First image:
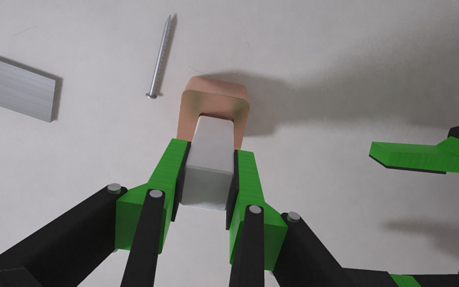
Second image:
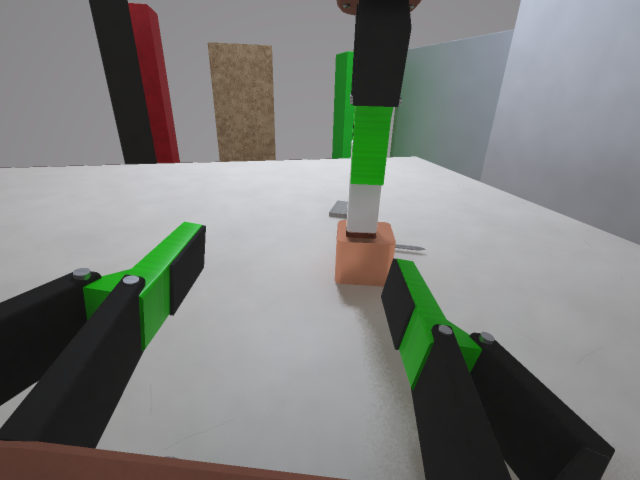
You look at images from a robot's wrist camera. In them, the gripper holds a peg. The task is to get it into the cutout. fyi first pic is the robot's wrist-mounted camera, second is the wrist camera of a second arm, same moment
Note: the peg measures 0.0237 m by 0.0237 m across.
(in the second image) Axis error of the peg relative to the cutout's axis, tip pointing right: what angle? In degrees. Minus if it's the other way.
0
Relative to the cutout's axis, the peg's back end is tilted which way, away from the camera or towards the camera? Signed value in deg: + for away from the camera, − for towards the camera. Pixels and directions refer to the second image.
0
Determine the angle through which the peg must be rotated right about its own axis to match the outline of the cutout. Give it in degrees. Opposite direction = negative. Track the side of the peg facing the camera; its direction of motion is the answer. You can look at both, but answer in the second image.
0
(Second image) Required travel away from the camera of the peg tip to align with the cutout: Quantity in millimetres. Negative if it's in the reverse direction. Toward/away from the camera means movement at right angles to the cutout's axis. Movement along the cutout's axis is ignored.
0
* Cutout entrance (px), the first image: (214, 131)
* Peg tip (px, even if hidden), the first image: (213, 133)
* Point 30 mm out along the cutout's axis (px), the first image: (211, 151)
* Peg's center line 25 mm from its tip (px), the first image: (211, 150)
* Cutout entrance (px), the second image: (360, 232)
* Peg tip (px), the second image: (361, 227)
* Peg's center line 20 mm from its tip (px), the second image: (363, 204)
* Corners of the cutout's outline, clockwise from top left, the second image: (345, 225), (374, 227), (376, 239), (345, 237)
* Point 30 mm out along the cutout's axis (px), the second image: (363, 196)
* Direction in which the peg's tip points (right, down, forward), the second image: [-0.03, 0.91, 0.42]
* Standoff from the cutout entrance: 4 mm
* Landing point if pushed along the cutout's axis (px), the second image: (360, 232)
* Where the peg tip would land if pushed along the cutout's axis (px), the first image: (214, 131)
